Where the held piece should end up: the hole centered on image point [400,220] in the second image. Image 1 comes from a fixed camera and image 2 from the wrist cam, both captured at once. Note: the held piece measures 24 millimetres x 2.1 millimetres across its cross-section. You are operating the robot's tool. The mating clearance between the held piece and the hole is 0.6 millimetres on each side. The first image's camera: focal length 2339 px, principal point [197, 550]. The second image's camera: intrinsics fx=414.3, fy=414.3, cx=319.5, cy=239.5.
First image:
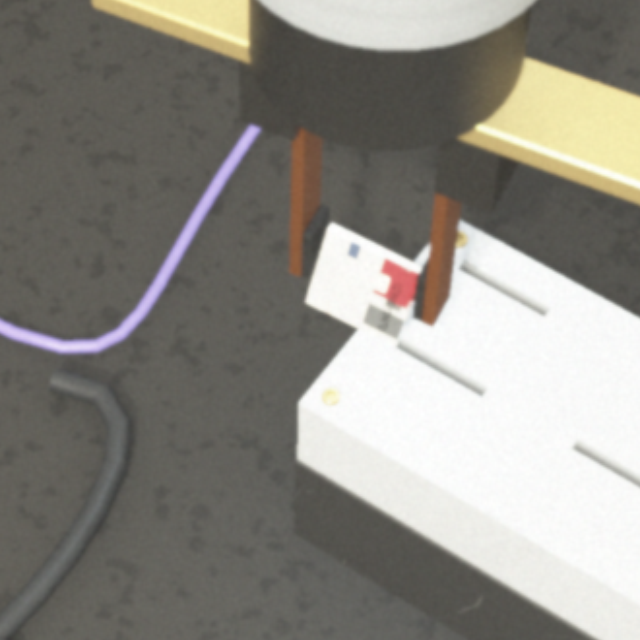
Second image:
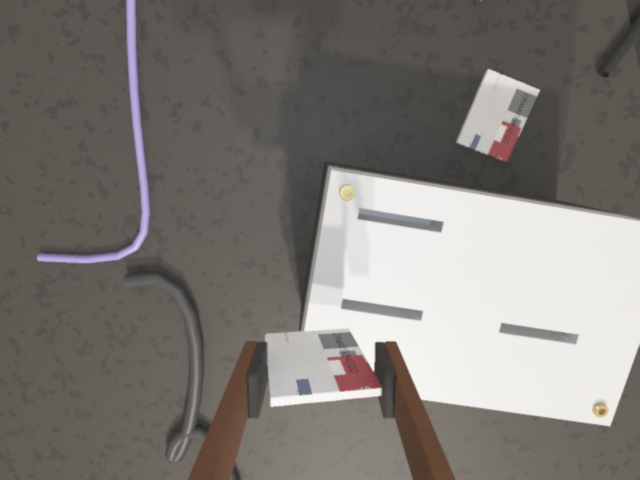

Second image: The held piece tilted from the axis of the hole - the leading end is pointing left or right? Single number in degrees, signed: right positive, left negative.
-9
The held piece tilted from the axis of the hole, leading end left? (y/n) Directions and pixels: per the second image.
Yes
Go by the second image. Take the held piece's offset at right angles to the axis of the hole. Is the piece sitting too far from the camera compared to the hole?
Yes
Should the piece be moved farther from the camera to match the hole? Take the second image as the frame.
No
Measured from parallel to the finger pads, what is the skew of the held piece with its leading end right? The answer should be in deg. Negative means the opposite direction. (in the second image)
-9
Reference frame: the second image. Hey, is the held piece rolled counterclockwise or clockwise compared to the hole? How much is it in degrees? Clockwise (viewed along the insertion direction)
Counterclockwise, 9 degrees
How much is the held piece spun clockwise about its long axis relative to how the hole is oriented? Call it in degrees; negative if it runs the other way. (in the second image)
-9
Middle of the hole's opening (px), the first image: [504, 288]
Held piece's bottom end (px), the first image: [351, 321]
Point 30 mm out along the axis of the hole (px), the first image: [515, 214]
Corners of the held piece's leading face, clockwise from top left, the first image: [309, 296], [398, 339], [394, 346], [305, 302]
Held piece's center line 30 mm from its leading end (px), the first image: [375, 253]
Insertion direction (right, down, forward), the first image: [0.03, 0.47, 0.88]
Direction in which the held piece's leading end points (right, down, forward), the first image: [-0.12, 0.43, 0.90]
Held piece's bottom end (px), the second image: [307, 334]
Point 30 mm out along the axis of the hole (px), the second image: [428, 243]
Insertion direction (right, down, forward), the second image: [-0.01, -0.22, 0.98]
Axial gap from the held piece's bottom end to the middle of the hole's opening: 9.7 mm
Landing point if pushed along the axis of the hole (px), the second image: [308, 320]
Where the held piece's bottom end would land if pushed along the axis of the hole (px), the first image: [350, 343]
